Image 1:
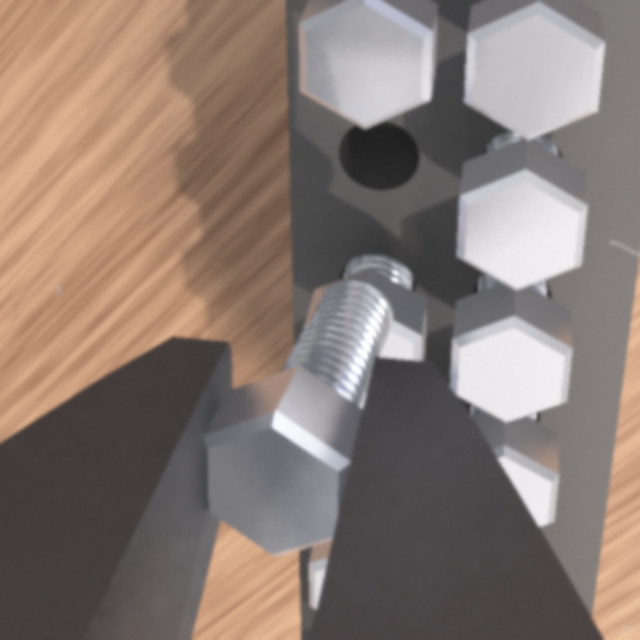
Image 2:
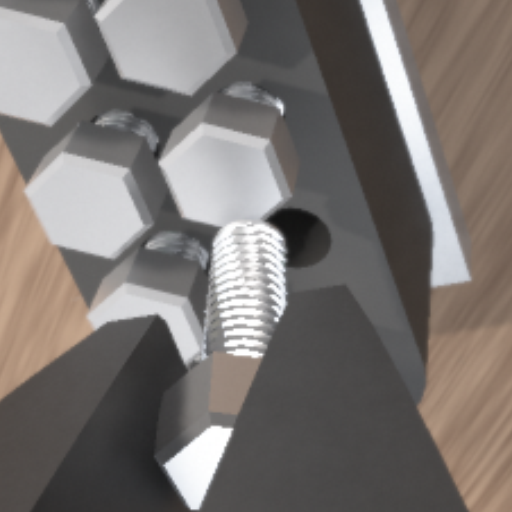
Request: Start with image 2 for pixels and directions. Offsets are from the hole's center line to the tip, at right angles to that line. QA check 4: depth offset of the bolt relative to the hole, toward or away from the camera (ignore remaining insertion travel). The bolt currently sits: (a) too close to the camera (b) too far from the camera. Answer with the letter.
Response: a

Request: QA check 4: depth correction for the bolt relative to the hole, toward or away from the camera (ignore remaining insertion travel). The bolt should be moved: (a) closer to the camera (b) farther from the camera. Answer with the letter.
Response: b

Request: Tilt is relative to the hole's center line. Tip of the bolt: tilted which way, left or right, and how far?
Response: 9° to the left

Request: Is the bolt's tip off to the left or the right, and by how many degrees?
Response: The left, 9°

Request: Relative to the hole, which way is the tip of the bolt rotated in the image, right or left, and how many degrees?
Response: Left, 9 degrees

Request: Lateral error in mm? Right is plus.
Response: -5 mm

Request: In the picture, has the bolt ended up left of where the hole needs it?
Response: Yes

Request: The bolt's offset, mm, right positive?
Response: -5 mm

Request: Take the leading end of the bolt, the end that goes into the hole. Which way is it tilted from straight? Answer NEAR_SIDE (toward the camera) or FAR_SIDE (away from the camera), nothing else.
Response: NEAR_SIDE

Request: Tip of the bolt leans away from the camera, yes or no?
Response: No

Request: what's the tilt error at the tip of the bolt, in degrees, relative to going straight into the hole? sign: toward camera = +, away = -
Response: +3°
